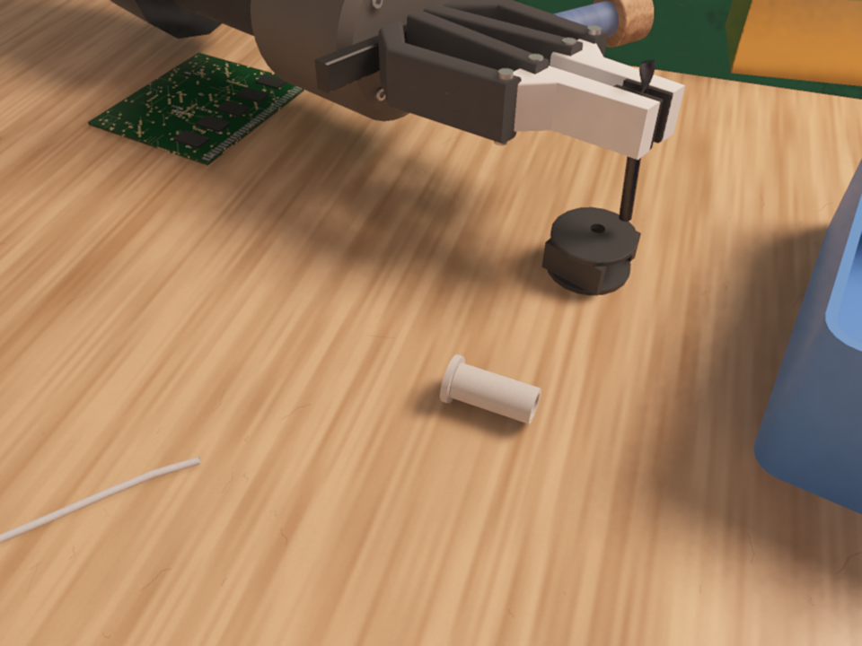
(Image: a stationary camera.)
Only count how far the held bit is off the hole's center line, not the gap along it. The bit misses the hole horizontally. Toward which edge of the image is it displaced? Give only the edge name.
right
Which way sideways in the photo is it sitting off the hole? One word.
right
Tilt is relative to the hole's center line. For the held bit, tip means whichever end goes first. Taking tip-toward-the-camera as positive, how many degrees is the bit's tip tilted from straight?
4 degrees
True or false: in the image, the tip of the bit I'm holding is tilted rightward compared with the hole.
True
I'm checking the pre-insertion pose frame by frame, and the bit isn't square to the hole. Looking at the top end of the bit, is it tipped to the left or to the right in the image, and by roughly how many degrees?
To the left, about 4°
